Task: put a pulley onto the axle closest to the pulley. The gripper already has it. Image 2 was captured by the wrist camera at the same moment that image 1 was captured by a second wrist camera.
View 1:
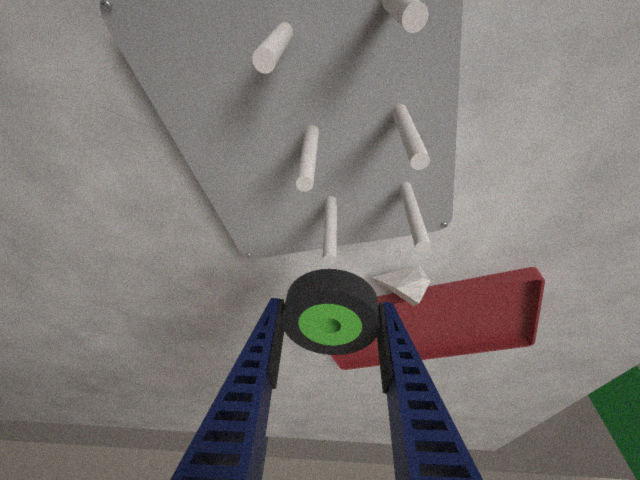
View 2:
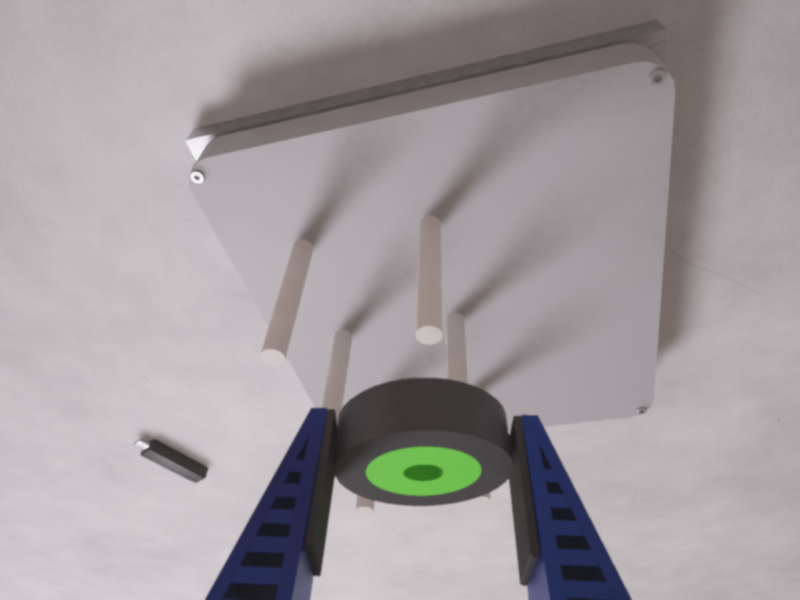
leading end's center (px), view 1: [331, 302]
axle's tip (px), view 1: [329, 260]
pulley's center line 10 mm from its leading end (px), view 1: [330, 319]
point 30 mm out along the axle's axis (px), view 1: [328, 307]
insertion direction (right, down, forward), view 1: [0.04, -0.67, 0.74]
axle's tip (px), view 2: [428, 335]
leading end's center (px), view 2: [421, 421]
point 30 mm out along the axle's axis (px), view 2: [428, 423]
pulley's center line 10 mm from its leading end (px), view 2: [423, 458]
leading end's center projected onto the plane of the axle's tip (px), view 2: [423, 339]
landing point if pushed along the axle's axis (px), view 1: [332, 258]

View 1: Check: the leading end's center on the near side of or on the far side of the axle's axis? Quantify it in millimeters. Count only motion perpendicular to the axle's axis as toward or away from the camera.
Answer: near side, 2 mm

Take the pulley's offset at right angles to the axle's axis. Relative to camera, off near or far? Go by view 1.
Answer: Near

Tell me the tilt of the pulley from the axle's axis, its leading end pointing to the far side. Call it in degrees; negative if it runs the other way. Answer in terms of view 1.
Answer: 7

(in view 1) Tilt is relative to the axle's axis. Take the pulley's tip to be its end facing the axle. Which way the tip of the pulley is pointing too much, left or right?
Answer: It points too much to the right.
